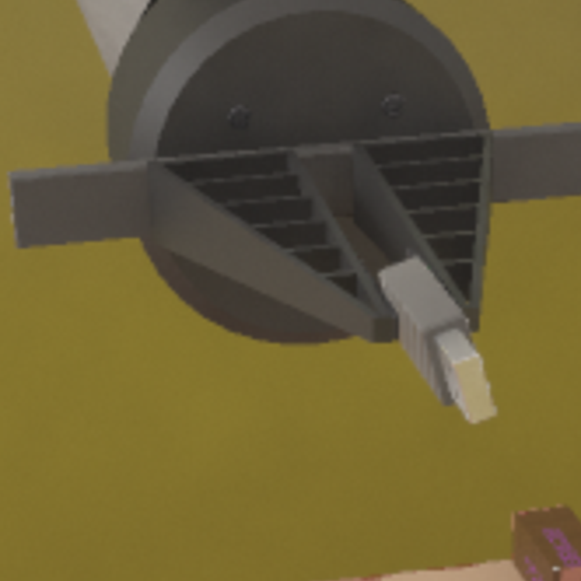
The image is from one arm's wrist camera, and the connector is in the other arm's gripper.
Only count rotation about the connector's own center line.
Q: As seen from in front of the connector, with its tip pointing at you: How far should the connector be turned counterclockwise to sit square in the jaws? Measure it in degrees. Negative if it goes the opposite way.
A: -16
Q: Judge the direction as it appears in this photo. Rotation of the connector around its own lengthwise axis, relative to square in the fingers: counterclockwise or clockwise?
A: Counterclockwise
